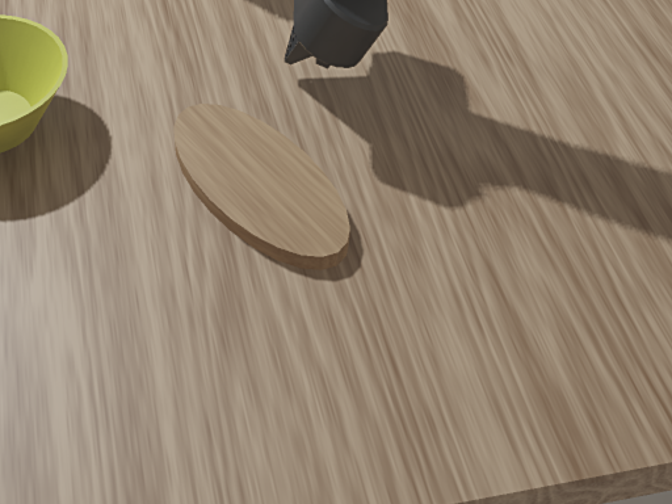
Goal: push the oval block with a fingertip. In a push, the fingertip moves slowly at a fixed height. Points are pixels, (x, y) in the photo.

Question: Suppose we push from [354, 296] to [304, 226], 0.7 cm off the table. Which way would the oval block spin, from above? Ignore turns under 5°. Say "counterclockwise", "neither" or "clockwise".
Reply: neither
